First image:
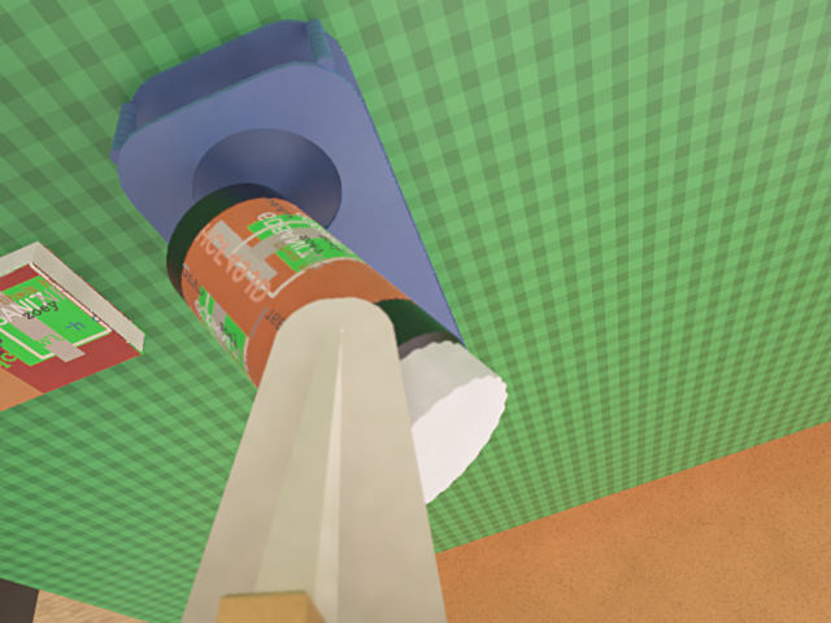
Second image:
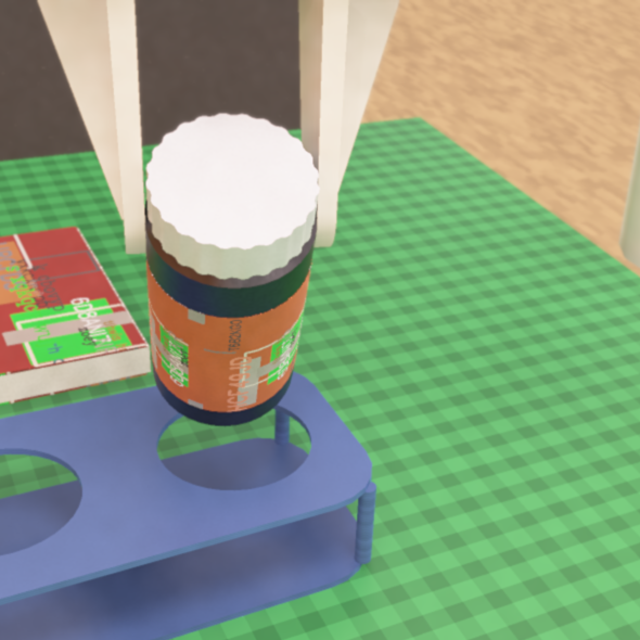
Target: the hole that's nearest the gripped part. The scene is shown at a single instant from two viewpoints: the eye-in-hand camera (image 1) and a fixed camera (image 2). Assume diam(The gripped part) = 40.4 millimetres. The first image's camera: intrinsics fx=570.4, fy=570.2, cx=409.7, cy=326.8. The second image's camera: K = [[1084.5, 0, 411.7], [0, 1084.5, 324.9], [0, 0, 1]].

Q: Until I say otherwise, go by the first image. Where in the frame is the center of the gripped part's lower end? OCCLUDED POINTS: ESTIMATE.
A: (233, 246)
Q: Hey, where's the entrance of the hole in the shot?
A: (269, 195)
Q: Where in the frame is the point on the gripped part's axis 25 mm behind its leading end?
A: (279, 291)
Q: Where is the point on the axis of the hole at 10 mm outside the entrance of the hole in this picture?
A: (271, 215)
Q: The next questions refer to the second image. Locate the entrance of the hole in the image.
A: (234, 441)
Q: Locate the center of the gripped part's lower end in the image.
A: (223, 367)
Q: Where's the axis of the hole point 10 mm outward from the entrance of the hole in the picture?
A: (234, 413)
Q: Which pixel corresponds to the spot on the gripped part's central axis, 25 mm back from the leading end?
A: (226, 323)
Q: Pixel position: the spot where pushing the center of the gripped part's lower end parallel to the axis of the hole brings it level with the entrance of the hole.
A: (224, 418)
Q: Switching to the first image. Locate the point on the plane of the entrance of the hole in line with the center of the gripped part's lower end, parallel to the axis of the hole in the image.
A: (232, 208)
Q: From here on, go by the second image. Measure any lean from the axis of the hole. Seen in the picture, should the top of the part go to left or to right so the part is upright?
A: left
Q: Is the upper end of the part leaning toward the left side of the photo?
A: No
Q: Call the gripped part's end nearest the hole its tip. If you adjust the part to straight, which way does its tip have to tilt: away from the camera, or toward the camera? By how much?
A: Toward the camera, 28.2 degrees
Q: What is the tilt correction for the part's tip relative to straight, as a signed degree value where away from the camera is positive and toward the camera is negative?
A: -28.2°
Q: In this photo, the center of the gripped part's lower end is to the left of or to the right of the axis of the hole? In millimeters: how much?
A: 3.0 mm left
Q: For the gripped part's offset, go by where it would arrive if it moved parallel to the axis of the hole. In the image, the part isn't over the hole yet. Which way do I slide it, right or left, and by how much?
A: Right, 3.0 mm
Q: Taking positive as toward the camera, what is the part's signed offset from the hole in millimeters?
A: -11.7 mm
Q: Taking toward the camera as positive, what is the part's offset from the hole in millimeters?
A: -11.7 mm
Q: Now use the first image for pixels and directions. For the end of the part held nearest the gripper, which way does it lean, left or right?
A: right
